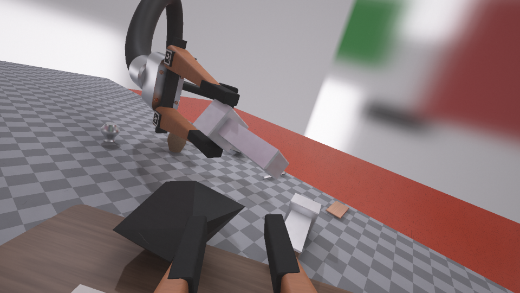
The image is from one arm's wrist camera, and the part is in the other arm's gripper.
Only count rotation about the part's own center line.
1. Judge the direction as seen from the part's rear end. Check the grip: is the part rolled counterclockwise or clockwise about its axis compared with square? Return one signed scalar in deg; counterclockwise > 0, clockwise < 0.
+31

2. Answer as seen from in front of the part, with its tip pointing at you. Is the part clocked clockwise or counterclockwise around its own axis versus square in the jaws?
clockwise
